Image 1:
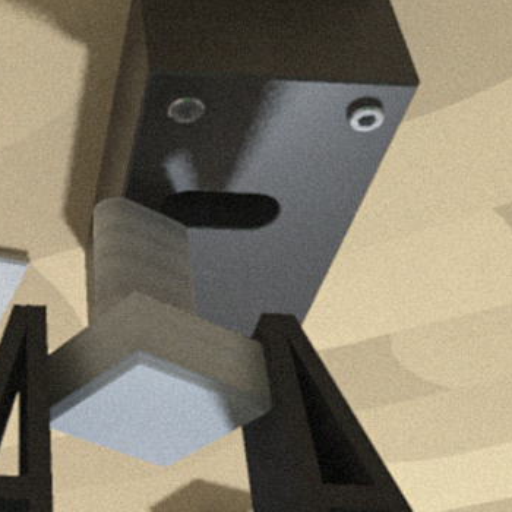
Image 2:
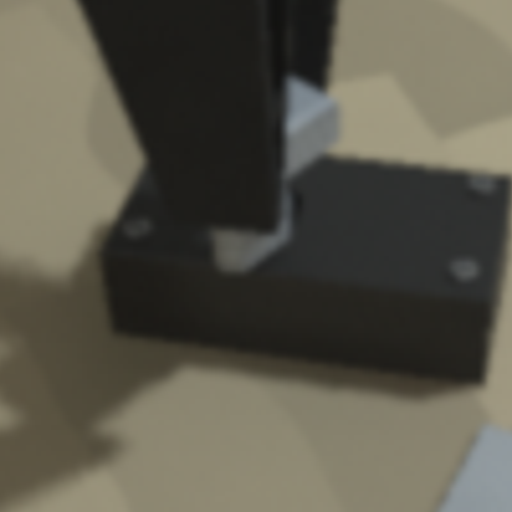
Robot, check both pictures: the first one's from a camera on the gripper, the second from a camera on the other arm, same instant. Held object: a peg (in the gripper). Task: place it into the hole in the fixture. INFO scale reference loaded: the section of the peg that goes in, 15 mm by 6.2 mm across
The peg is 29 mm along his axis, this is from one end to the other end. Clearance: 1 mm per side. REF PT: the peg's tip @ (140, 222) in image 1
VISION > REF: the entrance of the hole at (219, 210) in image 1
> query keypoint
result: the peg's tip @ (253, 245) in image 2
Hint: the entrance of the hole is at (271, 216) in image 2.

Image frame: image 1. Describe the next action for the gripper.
Twist the peg 30° counterclockwise, as seen from its tail end. Move the peg 11.1 mm right and 2.9 mm to the far side. Then push it straight in.
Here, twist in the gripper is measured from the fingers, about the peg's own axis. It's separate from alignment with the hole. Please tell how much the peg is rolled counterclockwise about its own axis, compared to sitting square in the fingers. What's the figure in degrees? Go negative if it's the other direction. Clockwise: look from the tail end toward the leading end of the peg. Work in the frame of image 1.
-30
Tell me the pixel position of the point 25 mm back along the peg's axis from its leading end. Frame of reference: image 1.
(151, 385)
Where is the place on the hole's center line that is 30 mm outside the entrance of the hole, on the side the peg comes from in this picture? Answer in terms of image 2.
(262, 70)
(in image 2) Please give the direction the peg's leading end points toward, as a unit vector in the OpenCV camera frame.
[0.06, 0.72, 0.70]
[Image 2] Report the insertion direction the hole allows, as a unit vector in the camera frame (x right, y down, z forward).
[0.06, 0.73, 0.68]
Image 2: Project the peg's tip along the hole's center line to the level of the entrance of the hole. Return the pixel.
(254, 258)
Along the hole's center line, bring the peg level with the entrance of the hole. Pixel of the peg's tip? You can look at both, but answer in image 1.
(139, 206)
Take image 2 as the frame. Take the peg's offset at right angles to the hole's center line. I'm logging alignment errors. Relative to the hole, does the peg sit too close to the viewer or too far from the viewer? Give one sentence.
It sits too close to the viewer.
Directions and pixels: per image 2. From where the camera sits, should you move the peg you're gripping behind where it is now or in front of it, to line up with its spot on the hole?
Behind
